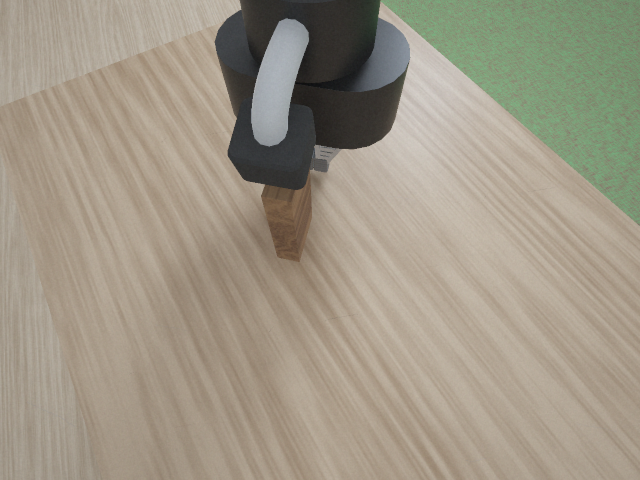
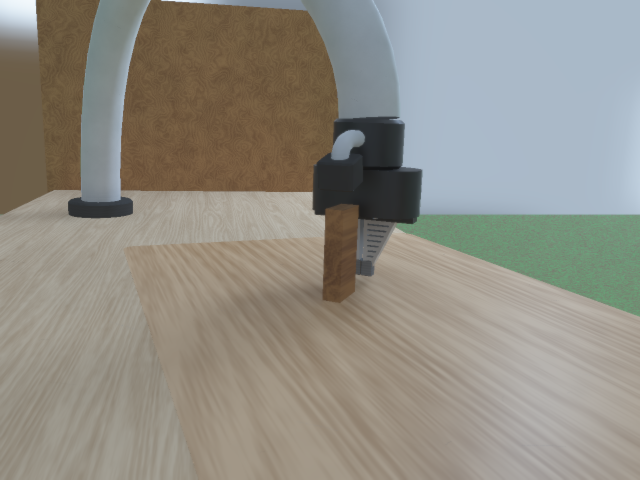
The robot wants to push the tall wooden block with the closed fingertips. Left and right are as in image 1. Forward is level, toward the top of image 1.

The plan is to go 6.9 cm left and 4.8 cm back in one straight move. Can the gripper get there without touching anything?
No.
